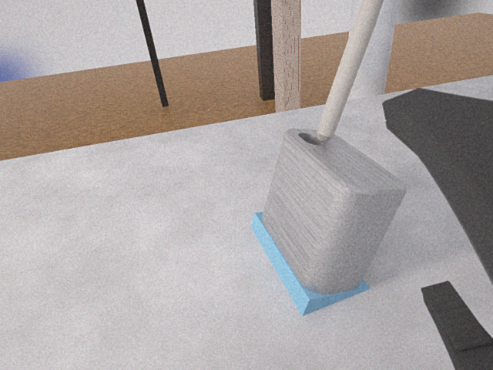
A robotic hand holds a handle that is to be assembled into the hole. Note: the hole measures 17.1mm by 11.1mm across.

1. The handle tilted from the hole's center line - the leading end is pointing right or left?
Left

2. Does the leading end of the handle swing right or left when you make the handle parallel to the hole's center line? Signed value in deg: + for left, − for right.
-2

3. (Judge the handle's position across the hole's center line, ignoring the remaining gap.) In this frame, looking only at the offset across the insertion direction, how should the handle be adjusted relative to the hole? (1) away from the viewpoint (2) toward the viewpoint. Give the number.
2

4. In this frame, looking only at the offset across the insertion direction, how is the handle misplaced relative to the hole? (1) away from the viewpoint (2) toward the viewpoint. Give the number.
1

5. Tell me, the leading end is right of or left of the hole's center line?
Right

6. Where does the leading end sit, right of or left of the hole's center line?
Right

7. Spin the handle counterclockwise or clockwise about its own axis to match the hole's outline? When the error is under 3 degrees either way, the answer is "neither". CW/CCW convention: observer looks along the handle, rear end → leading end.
Counterclockwise
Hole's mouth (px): (310, 138)
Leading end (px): (322, 139)
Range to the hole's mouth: 18.4 cm
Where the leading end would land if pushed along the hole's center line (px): (322, 139)
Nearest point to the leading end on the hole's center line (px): (310, 138)
